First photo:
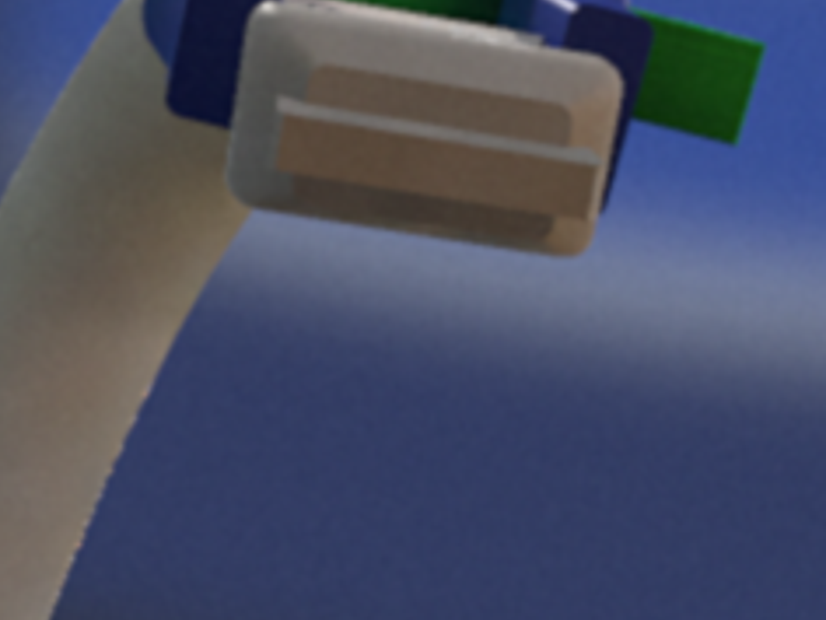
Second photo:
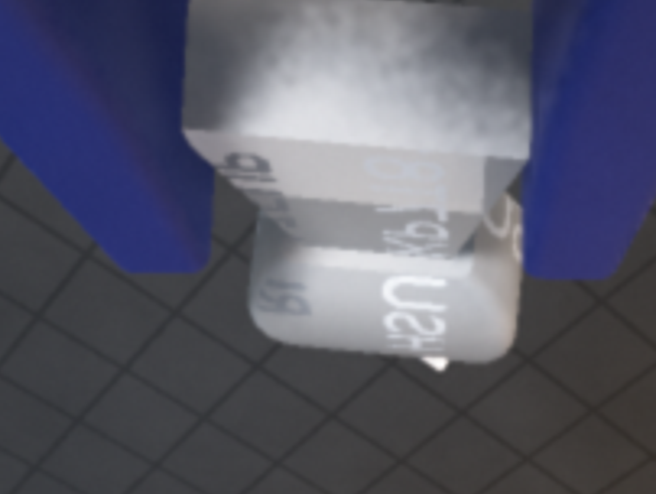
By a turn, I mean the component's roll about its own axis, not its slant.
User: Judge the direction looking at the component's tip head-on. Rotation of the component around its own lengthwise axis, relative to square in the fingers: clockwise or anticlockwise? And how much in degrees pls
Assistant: 5° anticlockwise
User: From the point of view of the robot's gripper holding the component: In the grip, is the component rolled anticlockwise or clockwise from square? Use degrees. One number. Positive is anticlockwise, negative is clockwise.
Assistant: -5
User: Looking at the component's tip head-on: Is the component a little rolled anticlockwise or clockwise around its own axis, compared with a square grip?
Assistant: Anticlockwise
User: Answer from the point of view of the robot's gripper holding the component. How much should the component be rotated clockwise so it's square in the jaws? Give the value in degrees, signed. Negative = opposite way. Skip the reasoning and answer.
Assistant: -5
